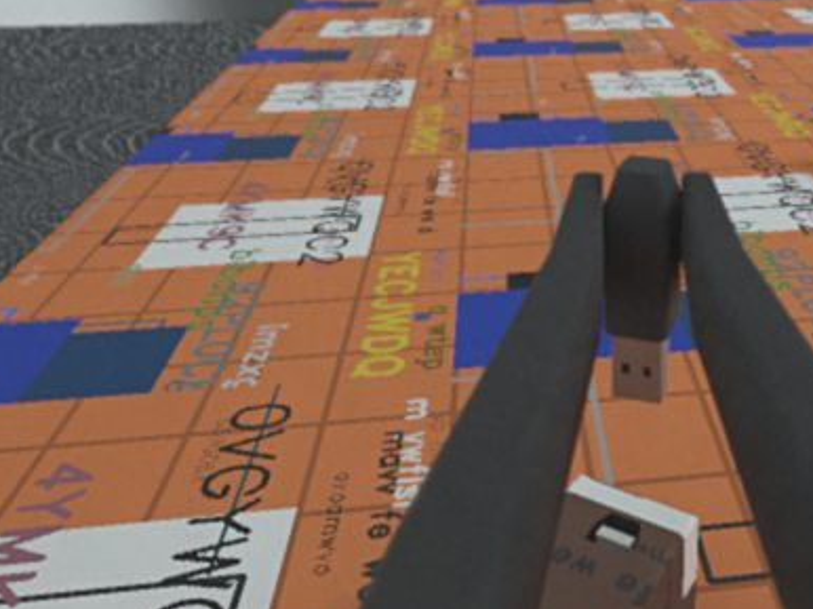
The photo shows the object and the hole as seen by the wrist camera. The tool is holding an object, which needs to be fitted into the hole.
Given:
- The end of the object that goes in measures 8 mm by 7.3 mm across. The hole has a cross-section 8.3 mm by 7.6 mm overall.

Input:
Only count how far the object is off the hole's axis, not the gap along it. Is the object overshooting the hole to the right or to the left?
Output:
right
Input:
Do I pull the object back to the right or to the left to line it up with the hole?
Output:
left
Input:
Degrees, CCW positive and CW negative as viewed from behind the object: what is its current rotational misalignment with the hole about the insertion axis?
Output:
11°
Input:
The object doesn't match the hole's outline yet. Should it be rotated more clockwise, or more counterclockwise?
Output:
It should be rotated more clockwise.
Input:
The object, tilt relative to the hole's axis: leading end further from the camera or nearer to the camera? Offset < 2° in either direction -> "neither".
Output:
neither
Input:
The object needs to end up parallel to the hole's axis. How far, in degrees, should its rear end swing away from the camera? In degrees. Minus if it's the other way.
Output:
-1
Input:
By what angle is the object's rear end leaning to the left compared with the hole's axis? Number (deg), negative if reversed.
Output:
0
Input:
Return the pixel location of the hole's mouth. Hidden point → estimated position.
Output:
(615, 532)
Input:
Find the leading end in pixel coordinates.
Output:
(642, 388)
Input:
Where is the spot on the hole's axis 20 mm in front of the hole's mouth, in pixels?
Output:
(615, 434)
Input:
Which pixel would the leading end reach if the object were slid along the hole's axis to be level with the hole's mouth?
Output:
(641, 533)
